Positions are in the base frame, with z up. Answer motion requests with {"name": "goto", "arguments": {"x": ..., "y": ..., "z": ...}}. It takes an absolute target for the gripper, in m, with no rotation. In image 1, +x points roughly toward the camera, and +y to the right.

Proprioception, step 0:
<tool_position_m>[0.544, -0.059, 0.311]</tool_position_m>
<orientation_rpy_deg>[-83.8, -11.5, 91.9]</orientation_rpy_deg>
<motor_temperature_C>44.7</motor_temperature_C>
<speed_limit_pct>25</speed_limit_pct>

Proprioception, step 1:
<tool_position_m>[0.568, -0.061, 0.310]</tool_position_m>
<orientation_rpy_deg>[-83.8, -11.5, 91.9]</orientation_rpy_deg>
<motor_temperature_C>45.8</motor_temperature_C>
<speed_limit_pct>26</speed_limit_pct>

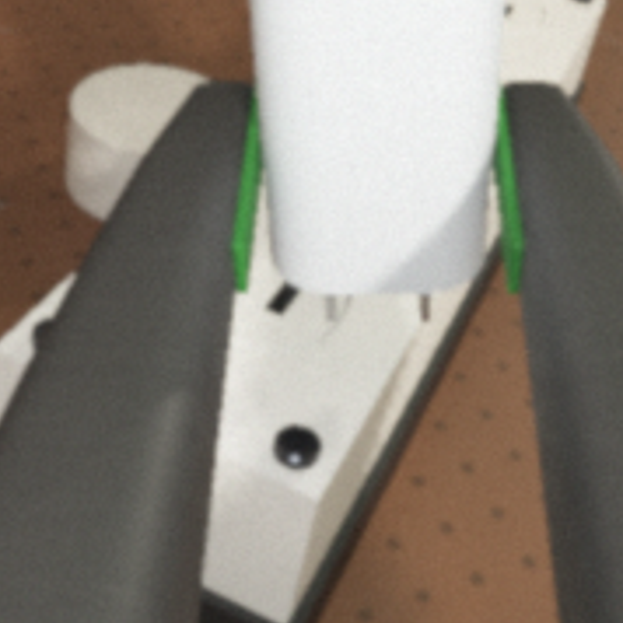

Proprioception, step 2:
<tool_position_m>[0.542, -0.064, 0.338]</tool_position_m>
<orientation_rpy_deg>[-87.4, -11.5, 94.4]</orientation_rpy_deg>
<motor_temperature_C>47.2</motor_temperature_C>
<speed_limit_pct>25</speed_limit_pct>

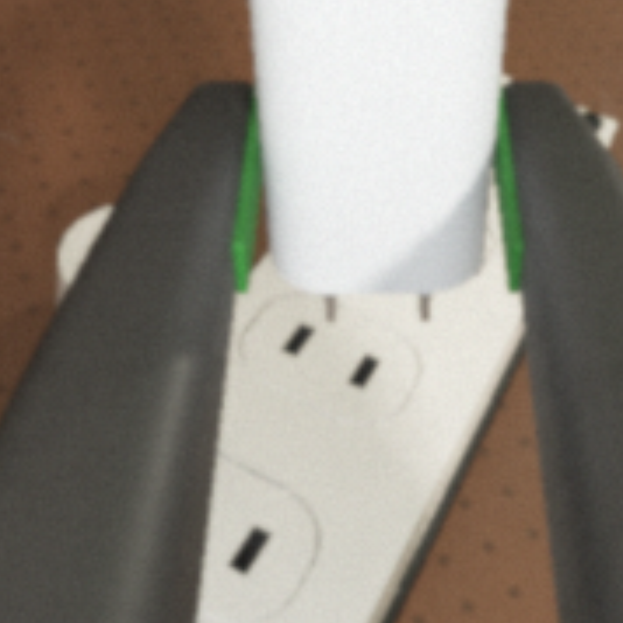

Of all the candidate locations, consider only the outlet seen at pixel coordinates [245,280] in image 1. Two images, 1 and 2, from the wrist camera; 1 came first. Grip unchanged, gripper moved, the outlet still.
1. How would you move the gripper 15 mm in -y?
{"name": "goto", "arguments": {"x": 0.542, "y": -0.079, "z": 0.338}}
